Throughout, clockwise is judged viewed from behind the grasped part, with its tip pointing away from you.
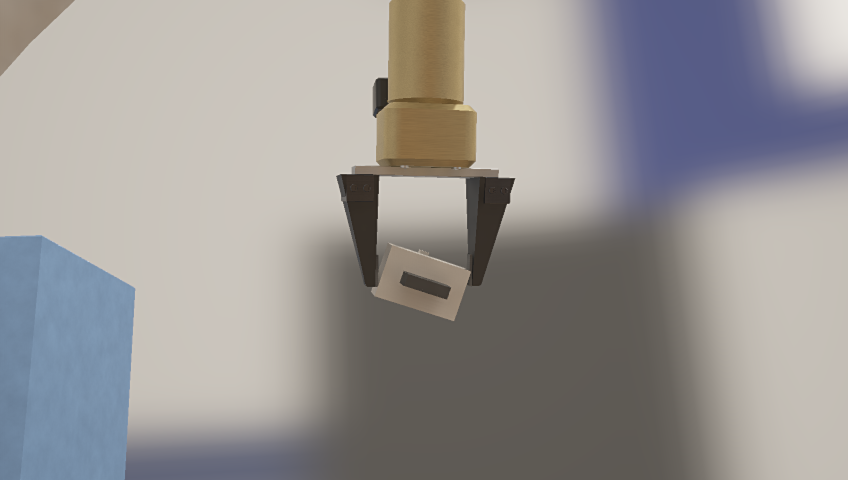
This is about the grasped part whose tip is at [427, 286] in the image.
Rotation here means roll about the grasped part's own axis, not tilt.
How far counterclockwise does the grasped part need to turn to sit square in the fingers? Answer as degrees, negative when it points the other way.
-18
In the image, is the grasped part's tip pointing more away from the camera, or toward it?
toward
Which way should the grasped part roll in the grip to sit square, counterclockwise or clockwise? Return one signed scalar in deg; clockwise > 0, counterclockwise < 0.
18
